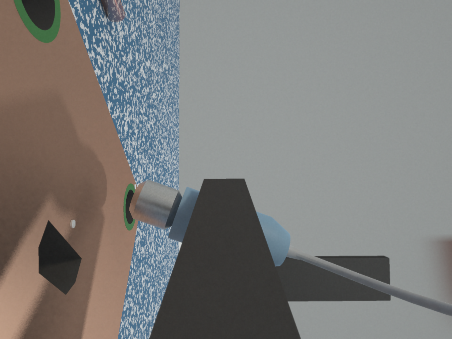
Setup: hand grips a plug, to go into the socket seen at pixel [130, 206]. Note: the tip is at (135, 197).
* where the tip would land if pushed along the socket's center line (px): (106, 197)
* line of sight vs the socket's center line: 74 deg

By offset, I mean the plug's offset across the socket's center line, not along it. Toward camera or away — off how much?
27.5 mm toward the camera.

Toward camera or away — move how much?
27.5 mm away from the camera.
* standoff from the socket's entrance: 0.91 cm

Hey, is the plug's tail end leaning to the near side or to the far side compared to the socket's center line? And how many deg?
6 deg to the far side
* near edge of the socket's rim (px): (125, 207)

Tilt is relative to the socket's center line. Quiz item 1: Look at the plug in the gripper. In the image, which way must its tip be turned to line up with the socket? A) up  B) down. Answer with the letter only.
B

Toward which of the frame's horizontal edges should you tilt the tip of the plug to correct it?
Toward the bottom edge
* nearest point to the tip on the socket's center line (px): (153, 206)
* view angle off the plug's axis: 81 deg
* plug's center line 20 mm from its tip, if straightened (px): (199, 196)
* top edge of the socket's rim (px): (130, 189)
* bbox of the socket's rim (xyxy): [125, 189, 135, 224]
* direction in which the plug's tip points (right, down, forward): [-0.94, -0.34, -0.06]
